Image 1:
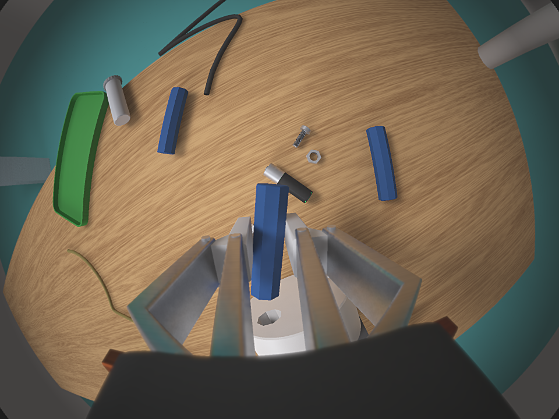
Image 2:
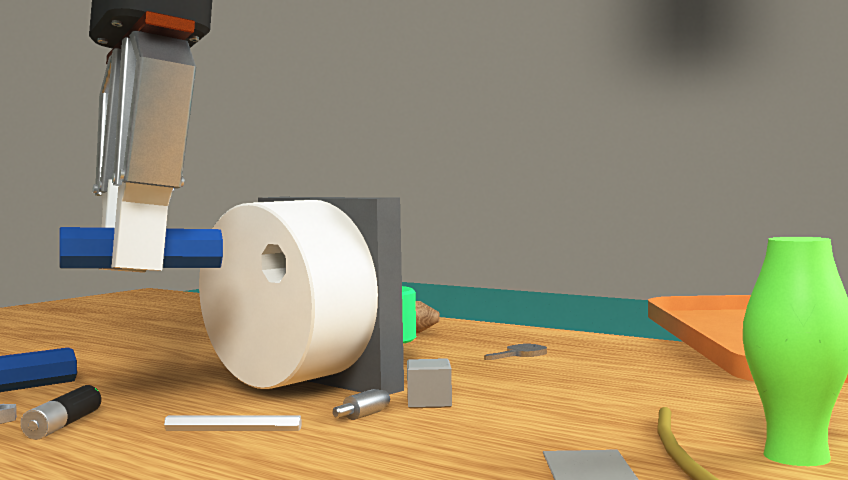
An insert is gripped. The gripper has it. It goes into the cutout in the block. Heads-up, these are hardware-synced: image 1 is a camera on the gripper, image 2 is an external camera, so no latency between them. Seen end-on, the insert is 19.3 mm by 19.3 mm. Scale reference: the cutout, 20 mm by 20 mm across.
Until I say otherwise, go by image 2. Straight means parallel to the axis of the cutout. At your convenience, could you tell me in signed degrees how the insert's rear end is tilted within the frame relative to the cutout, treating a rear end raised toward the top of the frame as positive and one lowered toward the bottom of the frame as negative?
+6°

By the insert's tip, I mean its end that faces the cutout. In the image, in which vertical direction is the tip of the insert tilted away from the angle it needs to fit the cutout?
Down

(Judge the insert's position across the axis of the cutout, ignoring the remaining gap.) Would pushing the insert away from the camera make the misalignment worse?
Yes

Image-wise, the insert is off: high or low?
High

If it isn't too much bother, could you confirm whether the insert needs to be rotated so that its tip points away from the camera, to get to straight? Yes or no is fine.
Yes
